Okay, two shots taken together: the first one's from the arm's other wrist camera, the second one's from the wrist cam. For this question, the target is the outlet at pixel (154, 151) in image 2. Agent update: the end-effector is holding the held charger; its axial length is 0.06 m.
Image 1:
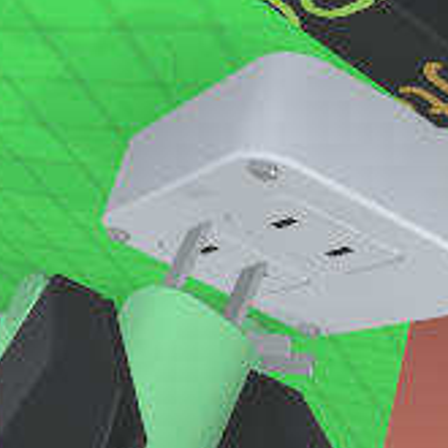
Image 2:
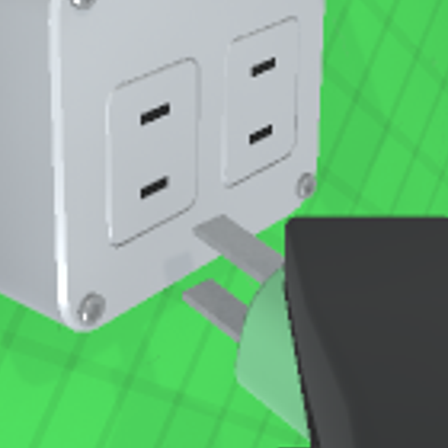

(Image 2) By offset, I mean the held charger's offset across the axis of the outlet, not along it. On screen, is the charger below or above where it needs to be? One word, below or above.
below
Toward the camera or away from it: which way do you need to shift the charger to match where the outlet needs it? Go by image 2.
Toward
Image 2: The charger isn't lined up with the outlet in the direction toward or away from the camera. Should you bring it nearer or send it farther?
Nearer
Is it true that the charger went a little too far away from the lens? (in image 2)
Yes
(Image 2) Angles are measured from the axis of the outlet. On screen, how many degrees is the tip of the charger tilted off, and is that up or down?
12°, up
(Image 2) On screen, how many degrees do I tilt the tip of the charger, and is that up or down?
12°, down
